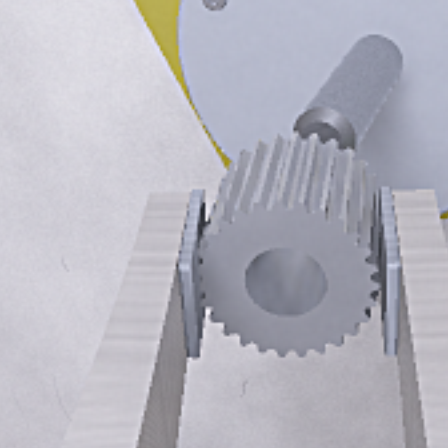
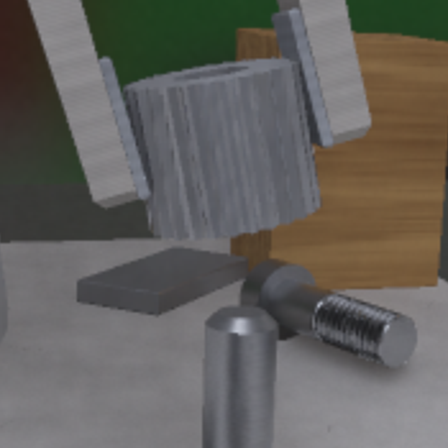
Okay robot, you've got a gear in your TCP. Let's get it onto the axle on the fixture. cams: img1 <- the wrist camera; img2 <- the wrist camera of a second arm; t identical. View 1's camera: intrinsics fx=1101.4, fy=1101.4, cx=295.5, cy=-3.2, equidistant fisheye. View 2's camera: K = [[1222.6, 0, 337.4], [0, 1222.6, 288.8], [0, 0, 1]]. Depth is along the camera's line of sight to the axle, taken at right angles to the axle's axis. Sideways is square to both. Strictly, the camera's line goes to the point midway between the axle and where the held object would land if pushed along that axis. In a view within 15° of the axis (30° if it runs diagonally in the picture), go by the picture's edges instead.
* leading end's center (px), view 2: (236, 216)
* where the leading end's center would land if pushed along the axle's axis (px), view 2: (233, 303)

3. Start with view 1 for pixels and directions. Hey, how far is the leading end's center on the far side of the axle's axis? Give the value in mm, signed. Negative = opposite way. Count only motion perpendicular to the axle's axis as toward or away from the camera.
4.2
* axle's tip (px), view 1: (321, 142)
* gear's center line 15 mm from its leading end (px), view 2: (219, 121)
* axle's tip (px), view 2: (242, 311)

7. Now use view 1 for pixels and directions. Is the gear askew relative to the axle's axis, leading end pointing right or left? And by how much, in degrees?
10 deg left

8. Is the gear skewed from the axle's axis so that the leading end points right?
no
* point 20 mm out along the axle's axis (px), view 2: (246, 184)
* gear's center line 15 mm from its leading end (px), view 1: (291, 255)
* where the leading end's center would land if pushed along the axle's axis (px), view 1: (325, 169)
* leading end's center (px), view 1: (300, 207)
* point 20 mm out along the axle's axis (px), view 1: (285, 195)

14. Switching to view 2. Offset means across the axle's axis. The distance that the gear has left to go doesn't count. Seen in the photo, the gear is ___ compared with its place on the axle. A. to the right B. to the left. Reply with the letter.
B

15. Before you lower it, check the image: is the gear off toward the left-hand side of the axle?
Yes
